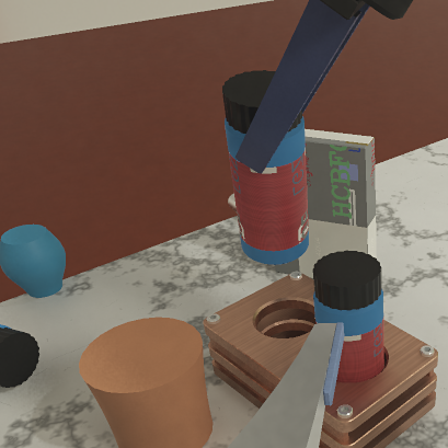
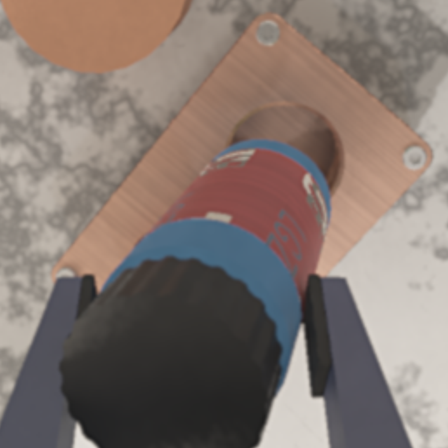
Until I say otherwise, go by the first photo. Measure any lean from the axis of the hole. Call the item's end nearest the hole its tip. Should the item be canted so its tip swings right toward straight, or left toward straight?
Right
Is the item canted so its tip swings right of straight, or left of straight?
Left
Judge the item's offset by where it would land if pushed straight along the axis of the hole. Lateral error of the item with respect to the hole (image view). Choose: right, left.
Left
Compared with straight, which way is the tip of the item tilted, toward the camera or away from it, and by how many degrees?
Away from the camera, 10°
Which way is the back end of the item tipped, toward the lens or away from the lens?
Toward the lens
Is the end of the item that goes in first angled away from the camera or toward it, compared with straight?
away
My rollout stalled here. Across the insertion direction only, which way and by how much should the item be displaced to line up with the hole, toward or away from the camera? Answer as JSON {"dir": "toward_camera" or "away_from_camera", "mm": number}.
{"dir": "away_from_camera", "mm": 4.6}
